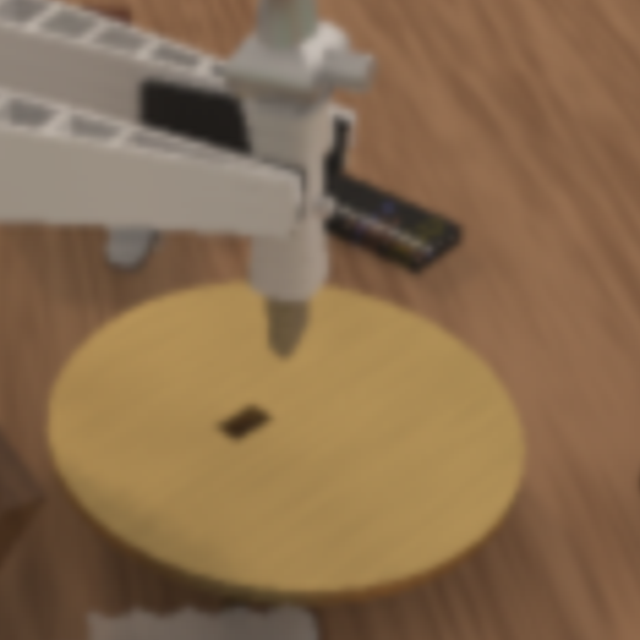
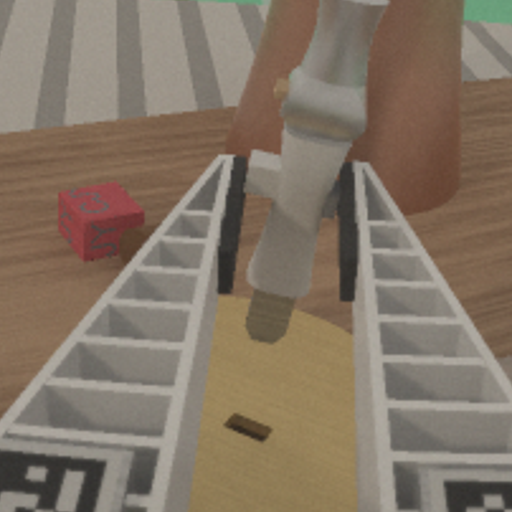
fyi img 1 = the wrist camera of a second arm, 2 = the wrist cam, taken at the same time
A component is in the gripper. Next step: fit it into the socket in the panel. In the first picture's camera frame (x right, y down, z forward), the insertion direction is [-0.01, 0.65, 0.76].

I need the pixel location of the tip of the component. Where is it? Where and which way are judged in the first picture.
[288, 349]

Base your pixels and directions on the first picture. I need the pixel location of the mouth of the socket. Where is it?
[244, 422]

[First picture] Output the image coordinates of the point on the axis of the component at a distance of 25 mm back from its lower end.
[288, 226]

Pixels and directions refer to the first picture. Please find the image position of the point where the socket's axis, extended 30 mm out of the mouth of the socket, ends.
[254, 278]

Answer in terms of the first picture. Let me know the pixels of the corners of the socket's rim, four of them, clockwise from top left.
[214, 426], [253, 403], [274, 417], [236, 441]

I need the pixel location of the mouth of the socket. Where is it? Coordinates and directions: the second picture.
[248, 427]

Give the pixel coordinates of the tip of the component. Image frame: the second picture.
[262, 338]

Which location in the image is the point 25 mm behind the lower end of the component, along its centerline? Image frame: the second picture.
[289, 238]

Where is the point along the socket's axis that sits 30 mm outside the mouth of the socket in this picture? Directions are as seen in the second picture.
[264, 311]

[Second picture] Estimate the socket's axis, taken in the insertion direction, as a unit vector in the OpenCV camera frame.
[-0.12, 0.89, 0.44]

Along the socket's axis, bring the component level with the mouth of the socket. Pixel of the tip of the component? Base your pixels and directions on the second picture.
[252, 407]

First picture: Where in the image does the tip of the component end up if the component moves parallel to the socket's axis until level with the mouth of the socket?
[280, 434]

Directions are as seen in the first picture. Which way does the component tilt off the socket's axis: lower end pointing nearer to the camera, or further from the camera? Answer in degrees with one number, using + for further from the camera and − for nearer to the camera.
5

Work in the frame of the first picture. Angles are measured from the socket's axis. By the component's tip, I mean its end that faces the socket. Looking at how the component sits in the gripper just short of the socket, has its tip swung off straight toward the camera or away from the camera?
Its tip has swung 5° away from the camera.

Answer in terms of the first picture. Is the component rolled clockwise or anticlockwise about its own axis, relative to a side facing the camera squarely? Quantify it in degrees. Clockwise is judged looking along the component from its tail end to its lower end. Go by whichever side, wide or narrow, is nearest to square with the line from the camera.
Hard to tell from this view: somewhere between 29° clockwise and 12° anticlockwise. I'd look again from closer, or from another side.

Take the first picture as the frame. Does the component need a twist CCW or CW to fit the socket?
It needs a 21° twist CW.

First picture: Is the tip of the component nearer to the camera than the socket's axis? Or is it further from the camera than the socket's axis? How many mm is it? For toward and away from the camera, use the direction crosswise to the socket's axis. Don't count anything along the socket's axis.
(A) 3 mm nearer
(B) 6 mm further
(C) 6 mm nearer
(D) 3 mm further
A

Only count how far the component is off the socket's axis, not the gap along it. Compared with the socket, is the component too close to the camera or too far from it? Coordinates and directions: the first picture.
Too close

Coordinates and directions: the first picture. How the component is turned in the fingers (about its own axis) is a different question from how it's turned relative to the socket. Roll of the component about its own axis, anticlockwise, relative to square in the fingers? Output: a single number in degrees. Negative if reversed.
-2
